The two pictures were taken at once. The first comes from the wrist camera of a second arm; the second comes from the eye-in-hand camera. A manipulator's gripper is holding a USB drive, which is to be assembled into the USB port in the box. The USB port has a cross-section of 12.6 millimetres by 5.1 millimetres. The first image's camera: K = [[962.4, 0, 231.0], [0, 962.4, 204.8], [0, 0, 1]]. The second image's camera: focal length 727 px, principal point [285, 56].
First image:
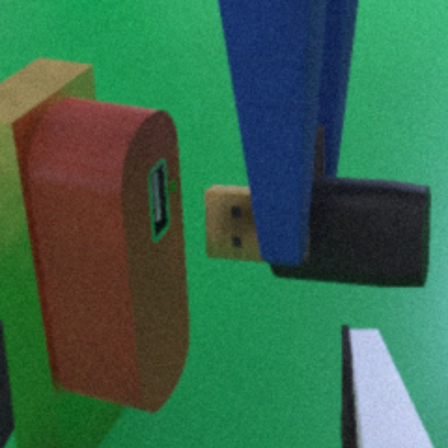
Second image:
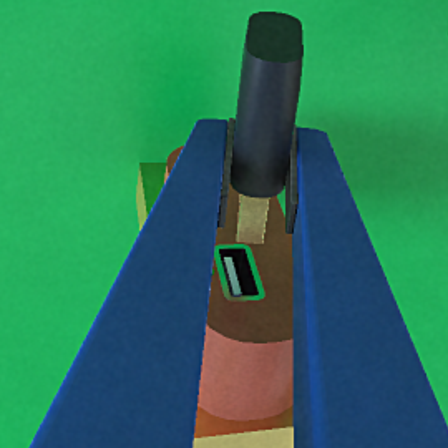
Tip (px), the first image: [209, 221]
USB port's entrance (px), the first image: [159, 200]
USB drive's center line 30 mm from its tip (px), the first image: [382, 233]
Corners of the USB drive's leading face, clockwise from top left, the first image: [203, 190], [213, 184], [215, 250], [206, 258]
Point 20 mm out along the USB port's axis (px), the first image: [265, 219]
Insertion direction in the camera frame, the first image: [-0.93, -0.17, 0.34]
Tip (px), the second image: [250, 219]
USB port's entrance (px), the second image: [238, 271]
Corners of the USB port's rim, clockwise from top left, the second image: [217, 248], [244, 247], [259, 295], [230, 297]
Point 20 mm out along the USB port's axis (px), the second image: [254, 178]
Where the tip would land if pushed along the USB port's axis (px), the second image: [242, 265]
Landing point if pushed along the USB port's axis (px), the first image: [156, 211]

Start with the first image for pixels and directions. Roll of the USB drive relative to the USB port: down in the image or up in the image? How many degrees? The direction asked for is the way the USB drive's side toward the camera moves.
Up, 14°

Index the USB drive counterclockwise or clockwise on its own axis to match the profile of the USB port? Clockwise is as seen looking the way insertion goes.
Counterclockwise

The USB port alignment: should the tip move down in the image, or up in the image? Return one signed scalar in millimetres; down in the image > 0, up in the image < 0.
-1.9

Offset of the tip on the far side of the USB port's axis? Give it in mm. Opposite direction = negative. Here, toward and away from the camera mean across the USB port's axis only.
-0.1
